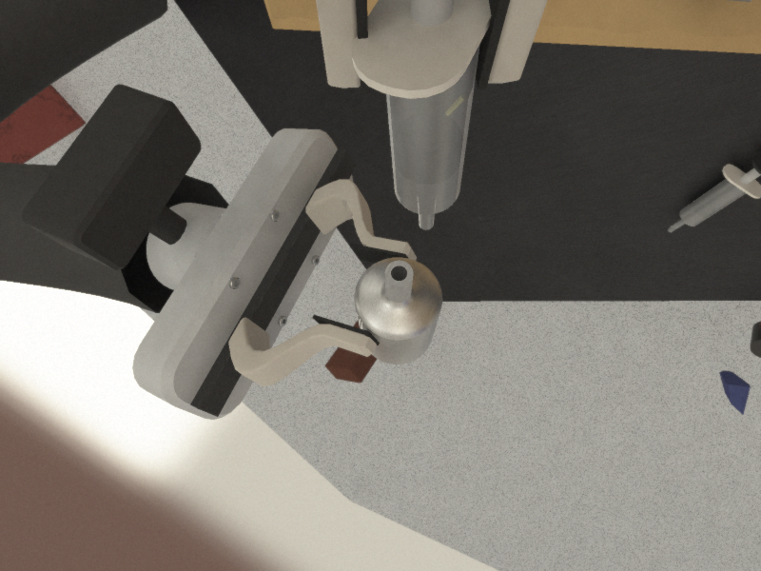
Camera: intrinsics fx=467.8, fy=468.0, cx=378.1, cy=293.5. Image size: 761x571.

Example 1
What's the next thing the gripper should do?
Tilt the grasped item's back end 3.3 degrees right, pivoting on its tip. Move the grasped item 7 mm left and 4 mm closer to the camera. Then guide it straight in.
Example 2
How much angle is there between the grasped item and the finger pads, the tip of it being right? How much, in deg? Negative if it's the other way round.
4.1
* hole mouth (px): (399, 273)
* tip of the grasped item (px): (426, 223)
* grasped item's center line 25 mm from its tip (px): (427, 166)
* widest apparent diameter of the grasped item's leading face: 15 px
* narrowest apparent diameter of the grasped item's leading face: 13 px
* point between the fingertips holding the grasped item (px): (421, 69)
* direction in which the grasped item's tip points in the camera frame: [0.08, 0.37, 0.93]
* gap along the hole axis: 27 mm
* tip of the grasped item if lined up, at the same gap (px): (400, 233)
